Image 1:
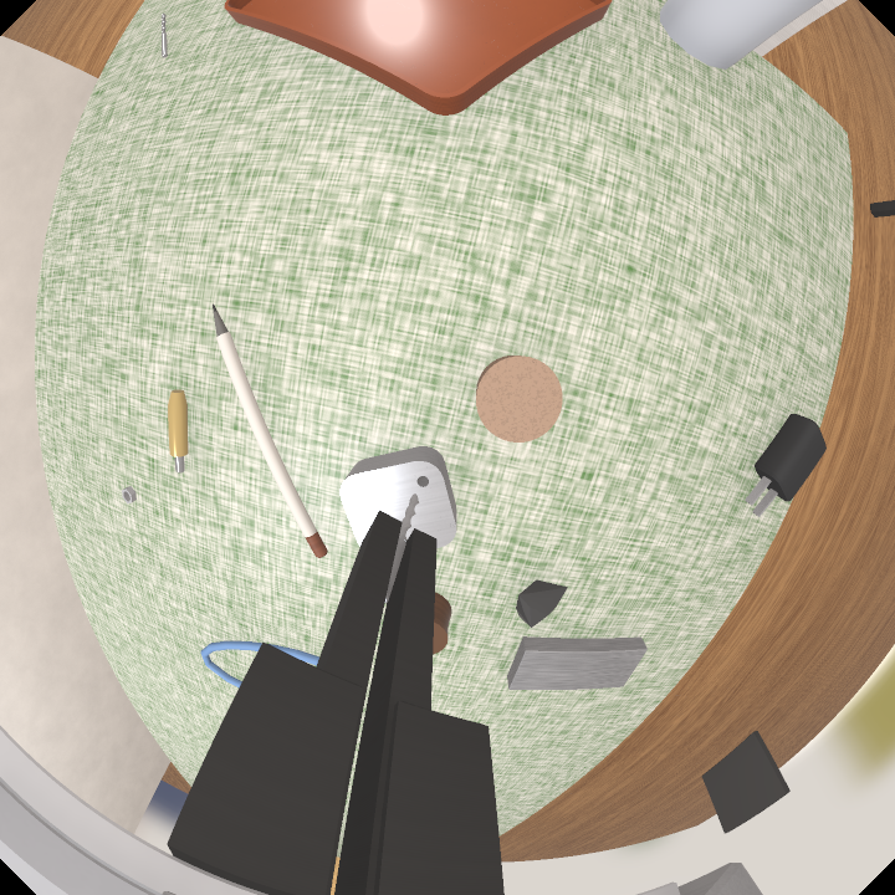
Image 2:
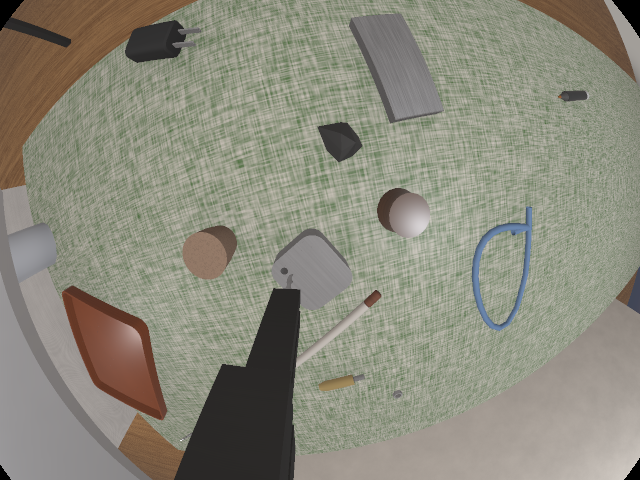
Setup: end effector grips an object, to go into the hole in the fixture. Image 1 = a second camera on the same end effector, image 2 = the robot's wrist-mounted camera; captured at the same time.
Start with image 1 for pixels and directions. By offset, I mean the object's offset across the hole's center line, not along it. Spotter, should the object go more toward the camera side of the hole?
Yes
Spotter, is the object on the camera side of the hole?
No
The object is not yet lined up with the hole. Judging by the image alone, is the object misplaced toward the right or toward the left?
Toward the left
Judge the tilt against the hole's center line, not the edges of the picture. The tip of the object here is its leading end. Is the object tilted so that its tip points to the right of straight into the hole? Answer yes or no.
yes
